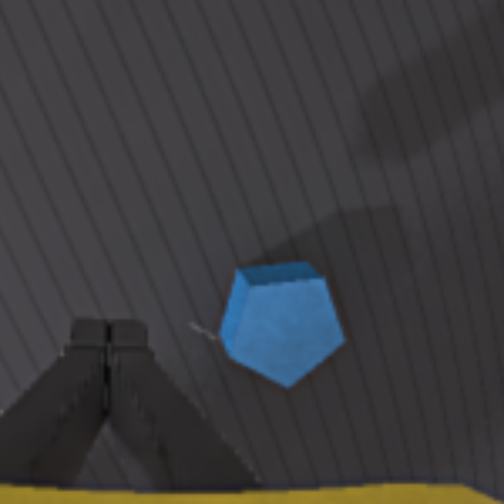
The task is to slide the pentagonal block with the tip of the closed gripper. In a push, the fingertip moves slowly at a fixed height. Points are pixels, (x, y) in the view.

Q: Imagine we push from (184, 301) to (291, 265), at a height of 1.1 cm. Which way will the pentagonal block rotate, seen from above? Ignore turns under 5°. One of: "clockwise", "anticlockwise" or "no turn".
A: clockwise
